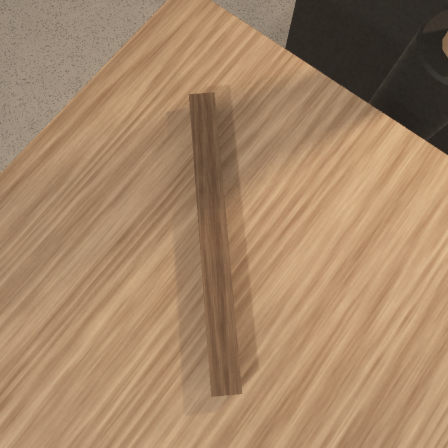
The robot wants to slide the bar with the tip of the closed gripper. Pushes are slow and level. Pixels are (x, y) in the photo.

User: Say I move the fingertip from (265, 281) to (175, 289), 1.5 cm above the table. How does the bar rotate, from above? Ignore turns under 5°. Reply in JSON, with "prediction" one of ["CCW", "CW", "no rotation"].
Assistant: {"prediction": "CW"}
